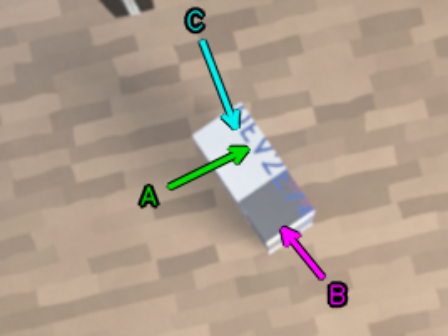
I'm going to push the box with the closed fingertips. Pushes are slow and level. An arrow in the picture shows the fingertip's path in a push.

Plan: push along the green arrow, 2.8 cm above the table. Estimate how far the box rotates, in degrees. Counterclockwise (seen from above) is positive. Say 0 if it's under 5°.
-43
